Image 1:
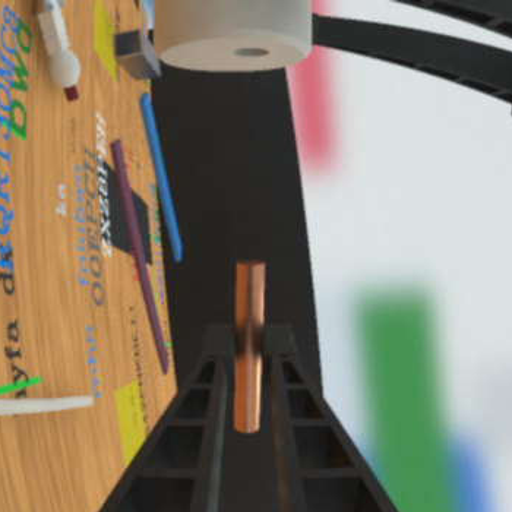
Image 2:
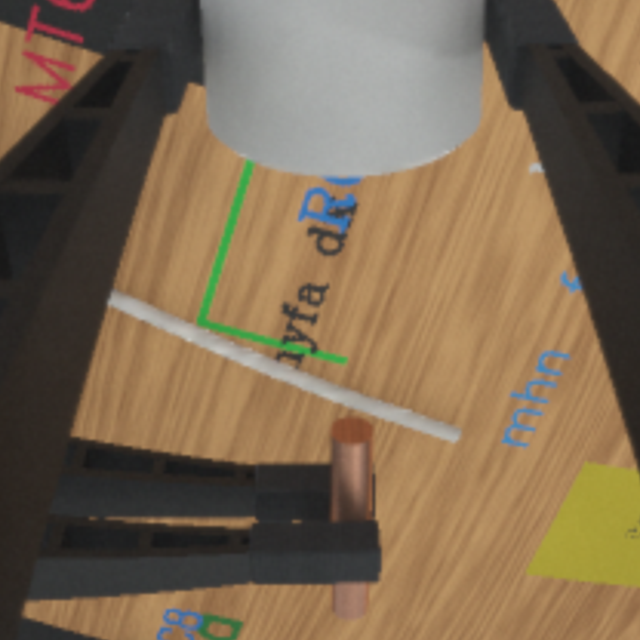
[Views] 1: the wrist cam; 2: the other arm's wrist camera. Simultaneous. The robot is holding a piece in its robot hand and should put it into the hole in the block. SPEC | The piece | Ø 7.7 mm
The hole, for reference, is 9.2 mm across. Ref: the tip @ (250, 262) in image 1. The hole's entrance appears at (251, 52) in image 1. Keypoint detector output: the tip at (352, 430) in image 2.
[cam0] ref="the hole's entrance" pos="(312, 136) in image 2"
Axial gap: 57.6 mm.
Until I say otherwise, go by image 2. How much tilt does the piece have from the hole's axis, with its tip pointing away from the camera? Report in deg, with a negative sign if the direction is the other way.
-1

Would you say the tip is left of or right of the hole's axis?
right

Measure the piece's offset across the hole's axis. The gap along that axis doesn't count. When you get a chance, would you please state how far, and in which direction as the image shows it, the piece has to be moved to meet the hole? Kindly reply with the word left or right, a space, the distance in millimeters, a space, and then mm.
left 5.5 mm

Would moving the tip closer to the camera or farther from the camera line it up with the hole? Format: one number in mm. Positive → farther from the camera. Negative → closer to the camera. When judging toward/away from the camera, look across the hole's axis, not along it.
-0.1
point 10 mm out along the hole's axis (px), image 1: (251, 88)
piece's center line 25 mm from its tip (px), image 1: (248, 346)
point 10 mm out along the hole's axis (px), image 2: (313, 195)
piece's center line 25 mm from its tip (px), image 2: (350, 522)
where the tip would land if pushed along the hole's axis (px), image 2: (349, 135)
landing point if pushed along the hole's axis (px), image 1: (251, 57)
